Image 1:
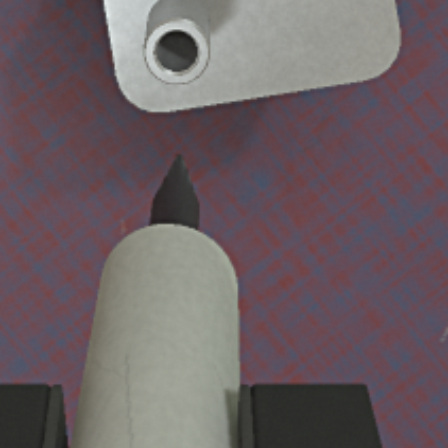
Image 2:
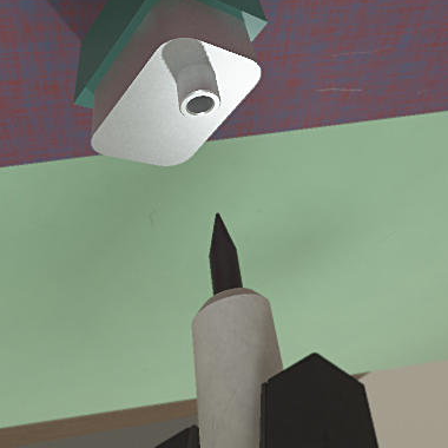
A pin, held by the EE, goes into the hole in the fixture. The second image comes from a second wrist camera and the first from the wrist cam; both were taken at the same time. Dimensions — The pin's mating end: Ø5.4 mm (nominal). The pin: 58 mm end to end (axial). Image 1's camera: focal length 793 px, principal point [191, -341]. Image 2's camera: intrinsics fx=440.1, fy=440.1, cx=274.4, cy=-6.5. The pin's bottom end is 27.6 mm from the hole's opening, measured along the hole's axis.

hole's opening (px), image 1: [176, 52]
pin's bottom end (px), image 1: [179, 157]
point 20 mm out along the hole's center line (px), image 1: [172, 128]
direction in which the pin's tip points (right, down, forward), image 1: [0.04, -0.07, 1.00]
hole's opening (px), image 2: [200, 105]
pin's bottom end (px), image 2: [217, 214]
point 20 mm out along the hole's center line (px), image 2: [212, 176]
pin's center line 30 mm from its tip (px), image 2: [243, 399]
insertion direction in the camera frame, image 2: [-0.26, -0.57, 0.78]
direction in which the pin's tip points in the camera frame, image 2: [-0.24, -0.52, 0.82]
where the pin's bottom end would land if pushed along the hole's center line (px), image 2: [200, 109]
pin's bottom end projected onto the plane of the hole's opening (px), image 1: [184, 46]

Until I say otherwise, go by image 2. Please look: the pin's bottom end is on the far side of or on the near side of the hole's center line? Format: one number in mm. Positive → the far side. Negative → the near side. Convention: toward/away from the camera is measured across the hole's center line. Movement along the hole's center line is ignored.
1.5

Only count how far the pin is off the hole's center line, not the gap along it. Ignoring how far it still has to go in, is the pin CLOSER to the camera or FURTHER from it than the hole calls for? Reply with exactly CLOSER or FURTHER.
FURTHER

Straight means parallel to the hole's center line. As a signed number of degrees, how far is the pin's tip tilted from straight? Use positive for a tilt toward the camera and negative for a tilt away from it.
-4°

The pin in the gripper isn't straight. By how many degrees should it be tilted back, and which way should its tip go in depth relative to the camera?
4°, tip toward the camera

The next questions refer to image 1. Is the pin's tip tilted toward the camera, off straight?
Yes.

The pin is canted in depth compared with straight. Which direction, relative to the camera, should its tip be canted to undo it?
Away from the camera

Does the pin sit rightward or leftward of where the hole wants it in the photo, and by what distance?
Rightward, 1.1 mm

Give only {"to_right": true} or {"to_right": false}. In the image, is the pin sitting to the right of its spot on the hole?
{"to_right": true}
